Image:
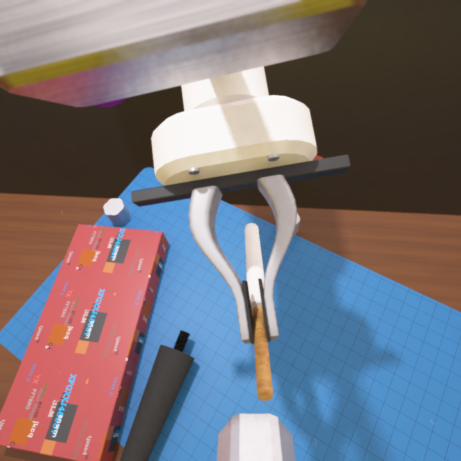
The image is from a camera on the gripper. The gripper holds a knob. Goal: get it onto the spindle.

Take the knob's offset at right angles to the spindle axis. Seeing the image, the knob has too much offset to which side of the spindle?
The left
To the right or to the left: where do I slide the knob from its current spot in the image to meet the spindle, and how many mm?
To the right, 4 mm
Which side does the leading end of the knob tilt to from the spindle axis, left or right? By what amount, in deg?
1° right
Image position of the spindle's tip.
(265, 396)
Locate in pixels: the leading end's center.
(255, 436)
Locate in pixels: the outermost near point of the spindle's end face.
(265, 392)
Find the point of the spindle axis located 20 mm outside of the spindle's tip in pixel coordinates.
(270, 455)
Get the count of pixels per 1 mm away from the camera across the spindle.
2.1
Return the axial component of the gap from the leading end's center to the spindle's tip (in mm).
14
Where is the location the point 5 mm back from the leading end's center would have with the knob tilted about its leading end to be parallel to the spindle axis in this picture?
(255, 452)
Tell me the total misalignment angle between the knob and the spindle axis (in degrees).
1
